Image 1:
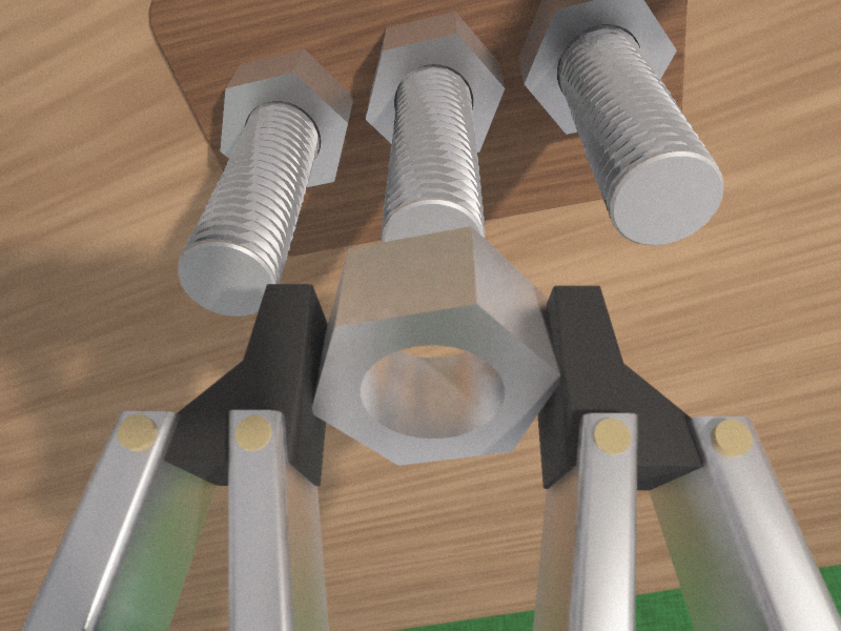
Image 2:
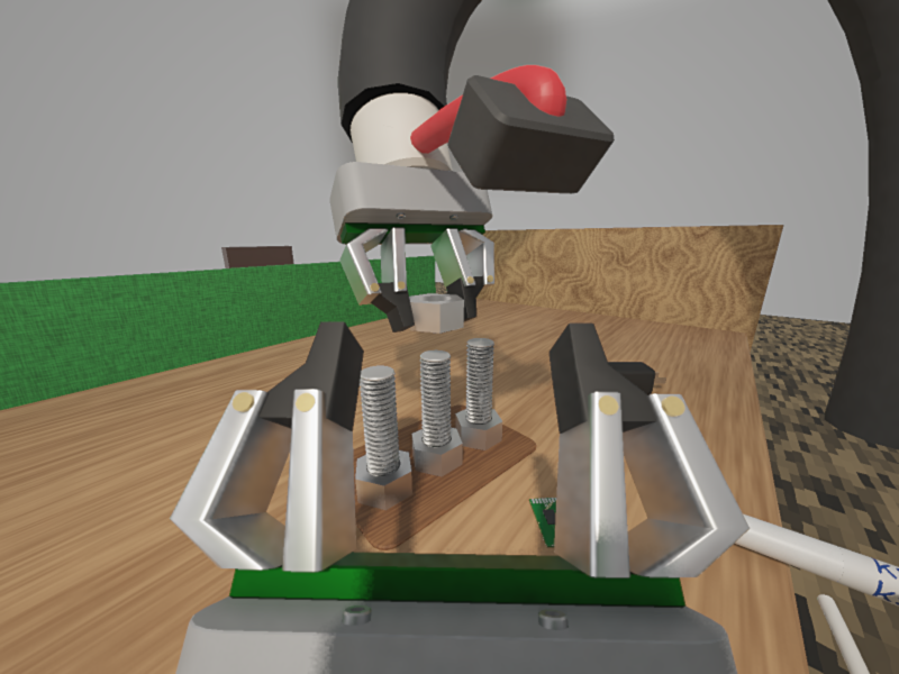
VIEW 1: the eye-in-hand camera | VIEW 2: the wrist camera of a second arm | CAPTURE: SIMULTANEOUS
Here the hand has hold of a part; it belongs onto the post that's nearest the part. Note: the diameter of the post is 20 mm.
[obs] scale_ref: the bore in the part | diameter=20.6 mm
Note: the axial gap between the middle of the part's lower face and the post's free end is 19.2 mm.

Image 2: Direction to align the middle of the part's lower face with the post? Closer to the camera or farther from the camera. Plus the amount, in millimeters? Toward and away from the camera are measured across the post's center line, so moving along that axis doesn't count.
0 mm
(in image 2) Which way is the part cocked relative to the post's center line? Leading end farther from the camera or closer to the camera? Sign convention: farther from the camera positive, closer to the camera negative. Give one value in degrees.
0
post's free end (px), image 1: (433, 245)
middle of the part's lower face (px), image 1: (432, 314)
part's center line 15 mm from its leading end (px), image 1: (432, 385)
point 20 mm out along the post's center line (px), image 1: (432, 318)
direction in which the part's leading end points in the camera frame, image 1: [0.02, -0.68, 0.74]
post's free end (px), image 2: (435, 354)
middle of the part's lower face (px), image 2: (434, 325)
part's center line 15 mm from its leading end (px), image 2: (434, 301)
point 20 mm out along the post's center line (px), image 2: (434, 324)
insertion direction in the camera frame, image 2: [0.00, 0.96, 0.28]
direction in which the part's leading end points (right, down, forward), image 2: [0.00, 0.96, 0.28]
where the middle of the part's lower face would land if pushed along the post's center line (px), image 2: (435, 354)
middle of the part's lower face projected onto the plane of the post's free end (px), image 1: (433, 244)
